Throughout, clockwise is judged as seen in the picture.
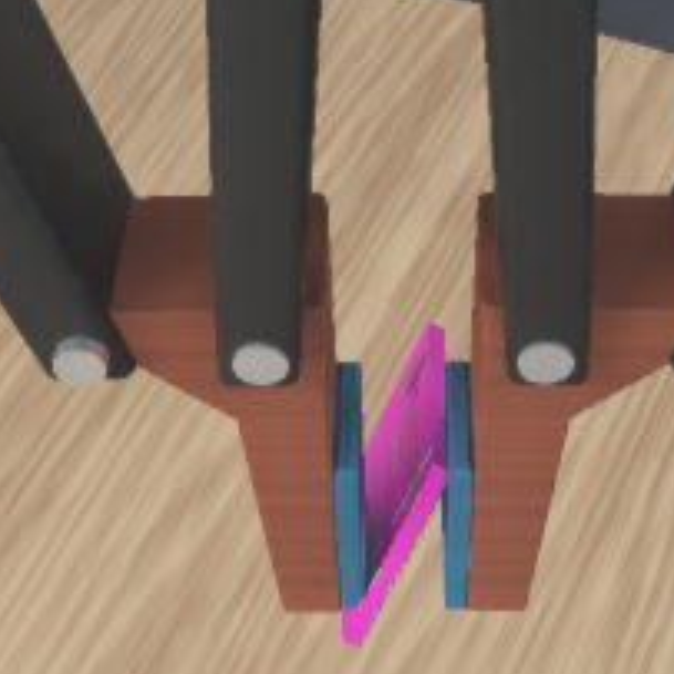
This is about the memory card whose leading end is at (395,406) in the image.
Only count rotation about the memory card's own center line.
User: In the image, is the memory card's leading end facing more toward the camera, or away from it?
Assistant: away
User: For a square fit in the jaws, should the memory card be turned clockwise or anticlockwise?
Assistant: anticlockwise
